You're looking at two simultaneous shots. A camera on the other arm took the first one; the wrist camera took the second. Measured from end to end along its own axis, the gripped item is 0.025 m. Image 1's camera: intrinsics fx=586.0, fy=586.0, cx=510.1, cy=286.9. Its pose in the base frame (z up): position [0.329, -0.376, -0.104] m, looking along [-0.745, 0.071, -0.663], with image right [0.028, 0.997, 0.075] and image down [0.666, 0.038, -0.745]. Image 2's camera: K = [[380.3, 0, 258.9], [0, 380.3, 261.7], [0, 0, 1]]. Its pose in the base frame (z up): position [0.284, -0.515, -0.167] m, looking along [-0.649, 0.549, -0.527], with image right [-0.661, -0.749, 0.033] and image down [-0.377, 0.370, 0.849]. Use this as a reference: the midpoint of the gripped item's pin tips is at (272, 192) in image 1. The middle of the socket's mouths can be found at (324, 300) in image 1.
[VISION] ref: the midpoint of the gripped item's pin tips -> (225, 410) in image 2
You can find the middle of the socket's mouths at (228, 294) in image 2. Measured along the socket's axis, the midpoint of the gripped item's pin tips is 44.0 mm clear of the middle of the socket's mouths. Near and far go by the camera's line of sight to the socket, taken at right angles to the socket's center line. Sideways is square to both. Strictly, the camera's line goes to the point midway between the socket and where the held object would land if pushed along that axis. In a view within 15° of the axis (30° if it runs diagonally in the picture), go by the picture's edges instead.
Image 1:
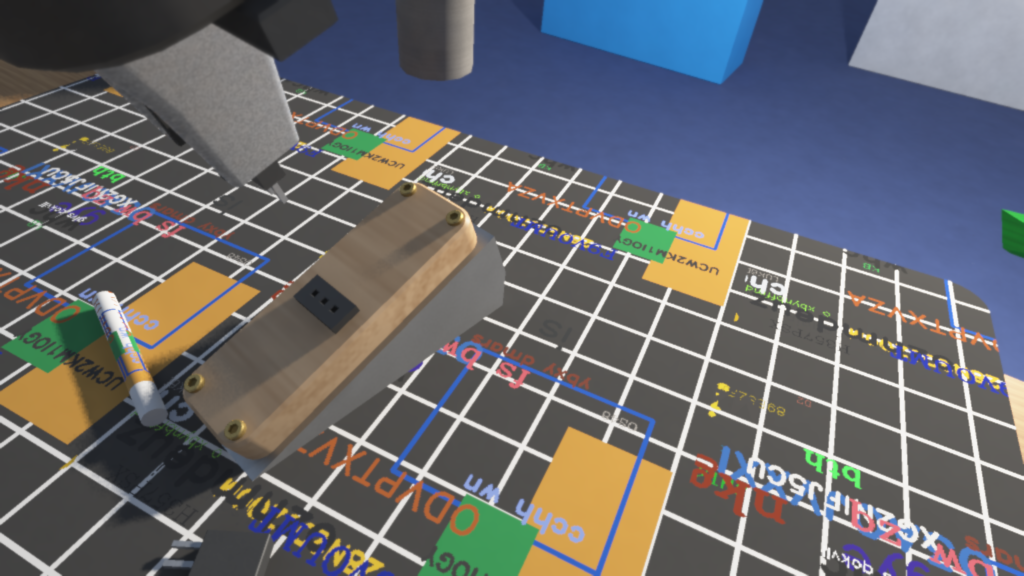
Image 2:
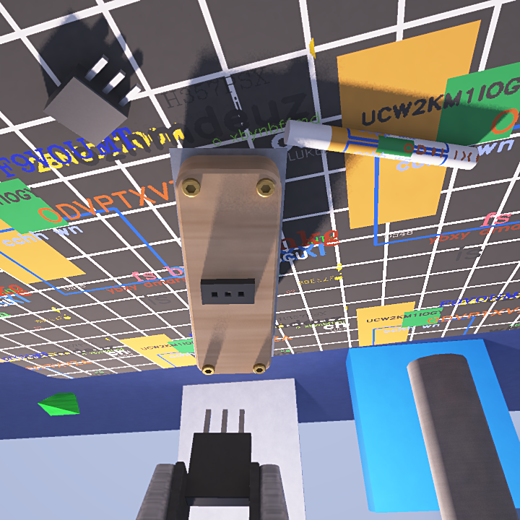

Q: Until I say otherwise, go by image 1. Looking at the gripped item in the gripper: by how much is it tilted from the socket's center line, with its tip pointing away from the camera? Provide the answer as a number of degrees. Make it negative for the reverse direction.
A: 3

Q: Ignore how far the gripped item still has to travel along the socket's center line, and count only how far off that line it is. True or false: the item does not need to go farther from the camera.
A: True
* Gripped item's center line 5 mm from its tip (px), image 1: (263, 178)
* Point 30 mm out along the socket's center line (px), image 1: (276, 244)
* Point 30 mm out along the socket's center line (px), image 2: (226, 357)
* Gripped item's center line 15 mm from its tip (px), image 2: (221, 461)
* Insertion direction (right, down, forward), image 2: [-0.04, -0.61, 0.79]
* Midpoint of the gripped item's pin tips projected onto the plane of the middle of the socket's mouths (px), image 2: (228, 308)
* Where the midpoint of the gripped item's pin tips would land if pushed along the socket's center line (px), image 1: (342, 284)
